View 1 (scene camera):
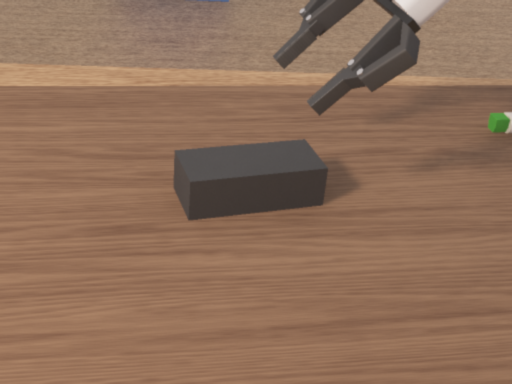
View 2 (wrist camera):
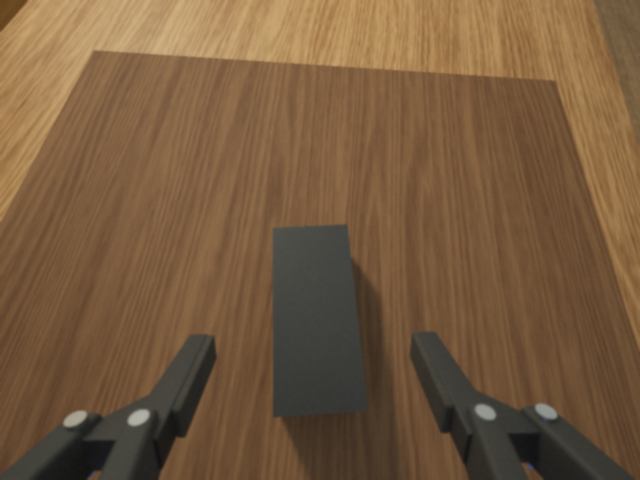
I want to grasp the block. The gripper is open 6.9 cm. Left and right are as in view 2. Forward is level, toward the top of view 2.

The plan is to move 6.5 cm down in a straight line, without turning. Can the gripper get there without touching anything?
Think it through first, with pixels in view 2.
Path of the gripper's tip: [313, 345] to [313, 362]
Height above the table: 8.9 cm to 2.4 cm
Nothing is in the way.
Answer: Yes.
